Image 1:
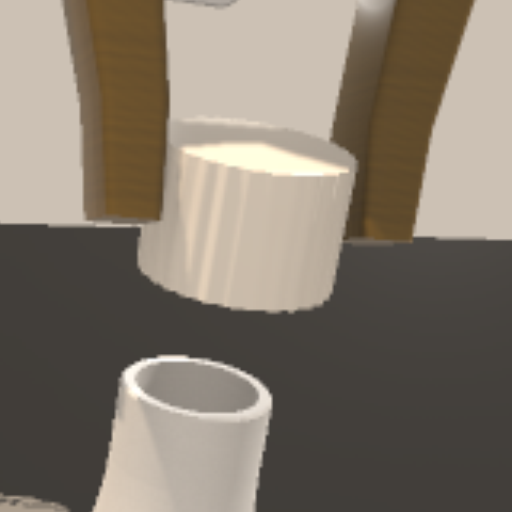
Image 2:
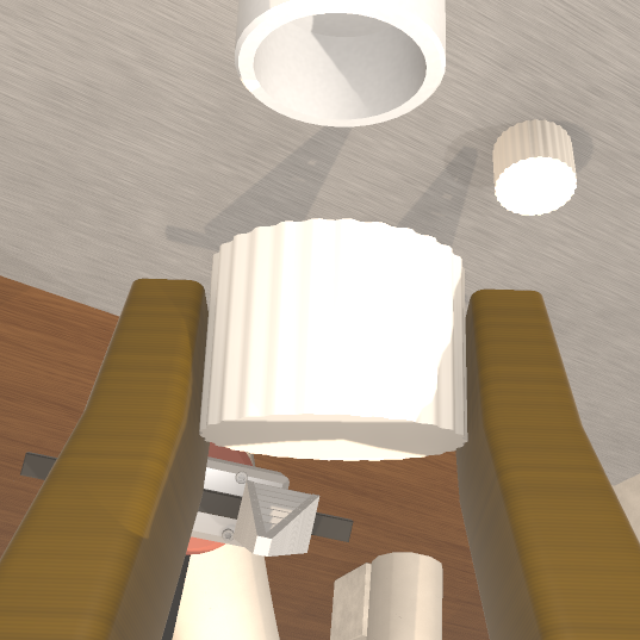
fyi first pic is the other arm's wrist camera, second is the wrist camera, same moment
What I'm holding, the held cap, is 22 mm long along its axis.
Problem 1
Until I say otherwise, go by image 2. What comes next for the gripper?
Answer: Move the held cap 0.6 mm to the left and 8.6 mm toward the viewer. Then guide it straight on.
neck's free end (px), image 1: (197, 386)
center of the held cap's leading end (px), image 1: (234, 274)
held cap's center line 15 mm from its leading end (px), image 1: (249, 186)
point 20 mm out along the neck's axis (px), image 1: (215, 277)
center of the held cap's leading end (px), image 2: (338, 272)
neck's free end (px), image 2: (339, 71)
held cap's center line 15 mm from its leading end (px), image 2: (334, 386)
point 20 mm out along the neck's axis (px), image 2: (335, 216)
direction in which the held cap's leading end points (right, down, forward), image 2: [0.03, -0.96, 0.29]
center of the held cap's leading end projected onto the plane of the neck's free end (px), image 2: (343, 110)
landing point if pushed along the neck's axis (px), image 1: (210, 407)
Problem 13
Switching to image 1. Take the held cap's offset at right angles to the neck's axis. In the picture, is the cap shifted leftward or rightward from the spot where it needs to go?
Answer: It's shifted rightward.
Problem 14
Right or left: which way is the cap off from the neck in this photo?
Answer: It's off to the right.
